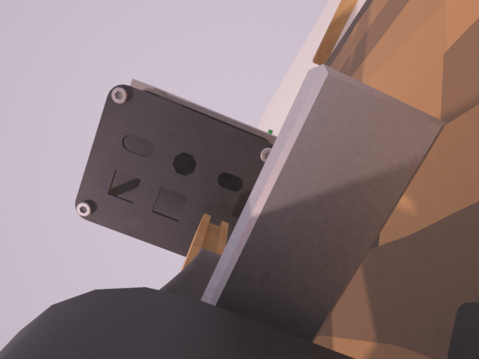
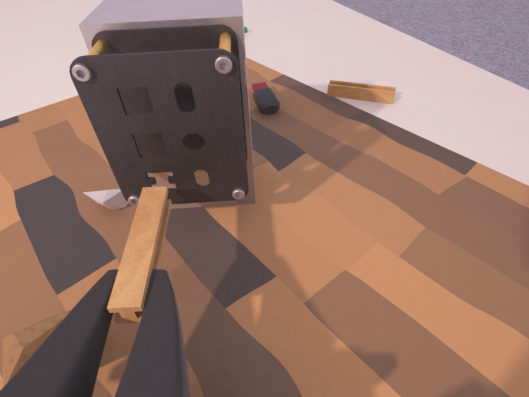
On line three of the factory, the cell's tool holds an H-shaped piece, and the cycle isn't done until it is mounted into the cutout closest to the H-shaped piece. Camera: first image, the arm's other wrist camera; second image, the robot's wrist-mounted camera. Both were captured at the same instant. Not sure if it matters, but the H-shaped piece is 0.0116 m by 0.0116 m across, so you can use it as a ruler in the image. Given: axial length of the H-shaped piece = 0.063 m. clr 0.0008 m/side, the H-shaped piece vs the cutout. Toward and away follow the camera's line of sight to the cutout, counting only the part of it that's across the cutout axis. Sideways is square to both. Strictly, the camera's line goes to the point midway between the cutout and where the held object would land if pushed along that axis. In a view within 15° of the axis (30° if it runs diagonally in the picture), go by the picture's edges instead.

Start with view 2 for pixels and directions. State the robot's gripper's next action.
It's lined up and straight, so slide it straight in.
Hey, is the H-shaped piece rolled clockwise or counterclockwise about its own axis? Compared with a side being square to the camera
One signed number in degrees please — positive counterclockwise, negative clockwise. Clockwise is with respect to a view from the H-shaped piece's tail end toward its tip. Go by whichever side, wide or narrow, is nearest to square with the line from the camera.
22
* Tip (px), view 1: (211, 229)
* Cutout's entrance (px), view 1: (214, 221)
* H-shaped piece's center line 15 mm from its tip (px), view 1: (207, 243)
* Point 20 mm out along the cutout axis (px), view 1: (210, 237)
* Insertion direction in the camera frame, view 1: [0.01, -0.20, 0.98]
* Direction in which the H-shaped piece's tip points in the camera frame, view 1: [0.01, -0.20, 0.98]
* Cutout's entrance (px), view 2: (161, 181)
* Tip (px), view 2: (157, 195)
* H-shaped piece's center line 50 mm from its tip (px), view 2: (135, 284)
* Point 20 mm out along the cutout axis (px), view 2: (155, 209)
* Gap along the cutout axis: 10.8 mm
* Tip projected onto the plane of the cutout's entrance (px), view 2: (161, 181)
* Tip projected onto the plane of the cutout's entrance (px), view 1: (213, 221)
